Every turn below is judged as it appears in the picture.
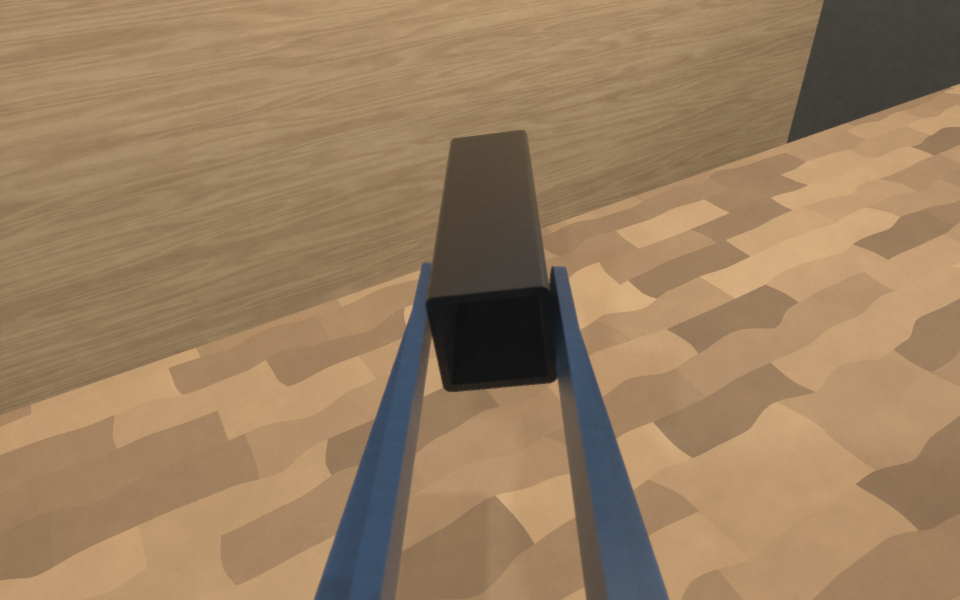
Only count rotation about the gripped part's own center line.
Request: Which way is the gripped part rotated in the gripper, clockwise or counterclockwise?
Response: Counterclockwise
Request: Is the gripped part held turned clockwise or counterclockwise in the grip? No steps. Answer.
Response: Counterclockwise
